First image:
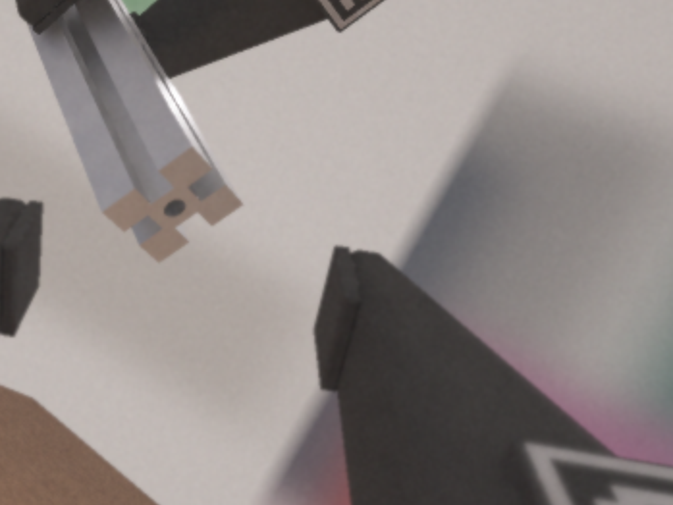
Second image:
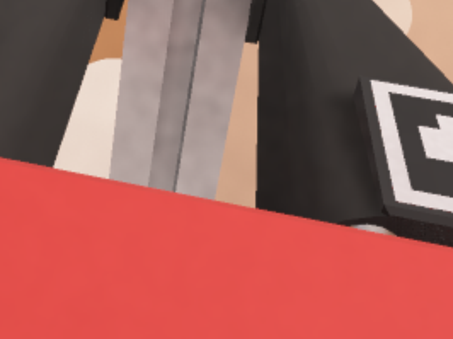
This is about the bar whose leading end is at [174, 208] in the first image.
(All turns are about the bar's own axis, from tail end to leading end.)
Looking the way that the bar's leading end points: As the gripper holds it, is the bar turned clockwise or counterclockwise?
Counterclockwise
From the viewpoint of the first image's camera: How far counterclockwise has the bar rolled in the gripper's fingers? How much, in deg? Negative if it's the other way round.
-5
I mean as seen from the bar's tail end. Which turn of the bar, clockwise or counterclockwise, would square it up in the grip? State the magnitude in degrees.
Clockwise, 5°
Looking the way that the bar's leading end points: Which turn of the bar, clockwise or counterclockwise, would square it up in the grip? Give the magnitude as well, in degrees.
Clockwise, 5°
